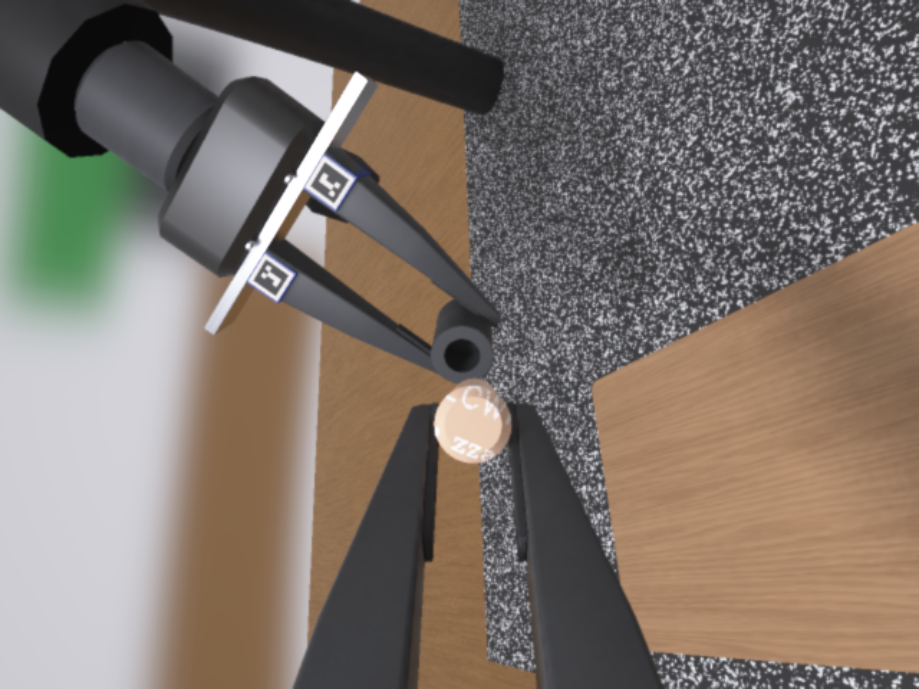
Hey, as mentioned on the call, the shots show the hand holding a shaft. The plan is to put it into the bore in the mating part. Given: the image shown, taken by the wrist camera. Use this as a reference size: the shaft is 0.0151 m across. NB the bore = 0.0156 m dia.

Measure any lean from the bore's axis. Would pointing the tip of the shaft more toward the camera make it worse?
No
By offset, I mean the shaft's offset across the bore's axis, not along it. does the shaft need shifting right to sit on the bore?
no
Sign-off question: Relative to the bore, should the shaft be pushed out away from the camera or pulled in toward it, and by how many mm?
Out away from the camera, 8.9 mm
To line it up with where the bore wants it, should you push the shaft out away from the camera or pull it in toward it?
Push out
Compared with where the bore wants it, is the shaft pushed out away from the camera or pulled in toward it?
Pulled in
